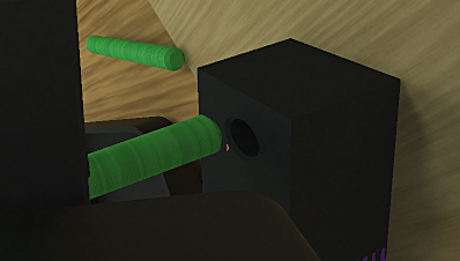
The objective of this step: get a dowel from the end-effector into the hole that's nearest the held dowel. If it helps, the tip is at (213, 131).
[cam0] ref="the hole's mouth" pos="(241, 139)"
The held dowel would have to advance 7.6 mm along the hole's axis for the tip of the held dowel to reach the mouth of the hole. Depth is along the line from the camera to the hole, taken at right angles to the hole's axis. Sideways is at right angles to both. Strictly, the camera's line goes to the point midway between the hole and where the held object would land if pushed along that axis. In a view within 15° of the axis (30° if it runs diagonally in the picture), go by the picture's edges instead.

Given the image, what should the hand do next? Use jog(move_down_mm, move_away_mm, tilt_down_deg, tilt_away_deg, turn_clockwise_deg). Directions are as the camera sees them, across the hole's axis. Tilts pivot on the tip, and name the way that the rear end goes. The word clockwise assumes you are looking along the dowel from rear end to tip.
jog(3.4, 3.2, 0, -2, 0)
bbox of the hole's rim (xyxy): [227, 119, 256, 158]
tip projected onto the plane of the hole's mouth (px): (241, 121)
